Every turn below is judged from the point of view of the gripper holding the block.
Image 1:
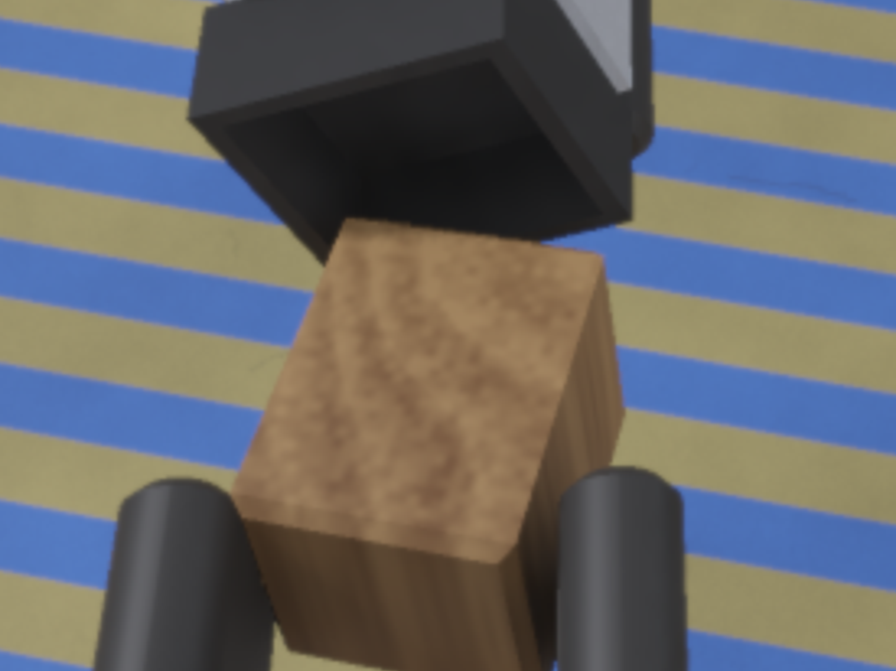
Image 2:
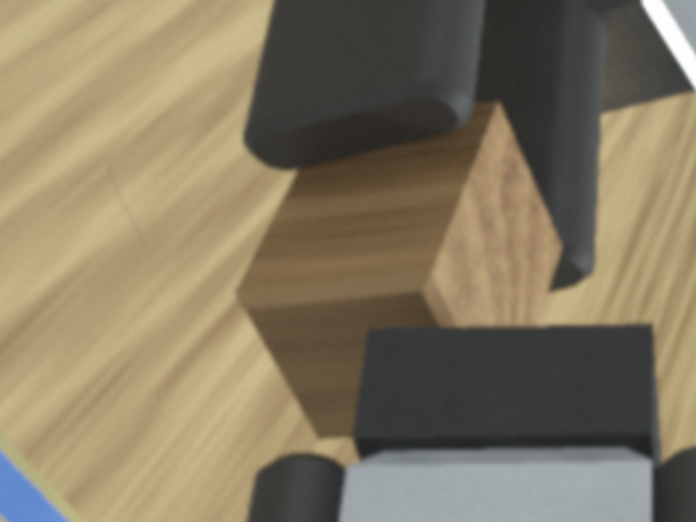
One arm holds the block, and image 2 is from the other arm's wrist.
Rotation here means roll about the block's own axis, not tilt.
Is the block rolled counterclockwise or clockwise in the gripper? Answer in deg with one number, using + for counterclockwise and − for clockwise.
3.2
